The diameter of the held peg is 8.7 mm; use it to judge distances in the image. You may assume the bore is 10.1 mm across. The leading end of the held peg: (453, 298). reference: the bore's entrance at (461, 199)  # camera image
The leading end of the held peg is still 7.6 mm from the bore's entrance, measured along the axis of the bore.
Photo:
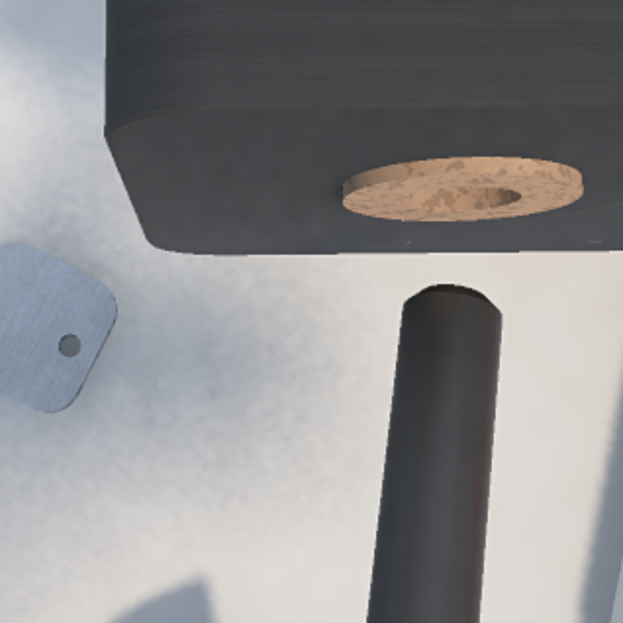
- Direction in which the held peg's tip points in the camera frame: [0.17, -0.86, 0.49]

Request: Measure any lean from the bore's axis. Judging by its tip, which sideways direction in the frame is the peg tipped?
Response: Right

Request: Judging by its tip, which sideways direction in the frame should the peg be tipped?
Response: Left

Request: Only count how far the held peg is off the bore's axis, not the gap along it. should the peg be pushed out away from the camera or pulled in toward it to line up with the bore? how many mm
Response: pulled in toward the camera, 6 mm

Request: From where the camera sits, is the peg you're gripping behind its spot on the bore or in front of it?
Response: Behind

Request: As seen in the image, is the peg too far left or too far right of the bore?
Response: Too far left

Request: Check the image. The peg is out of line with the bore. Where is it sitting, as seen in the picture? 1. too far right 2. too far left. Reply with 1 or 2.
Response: 2
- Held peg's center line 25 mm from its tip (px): (425, 588)
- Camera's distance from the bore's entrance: 11.9 cm
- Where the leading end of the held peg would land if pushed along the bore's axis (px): (449, 213)

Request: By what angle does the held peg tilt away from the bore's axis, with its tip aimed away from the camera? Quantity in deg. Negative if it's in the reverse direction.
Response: 16

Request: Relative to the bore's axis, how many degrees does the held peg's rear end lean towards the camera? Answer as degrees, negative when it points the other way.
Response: 16
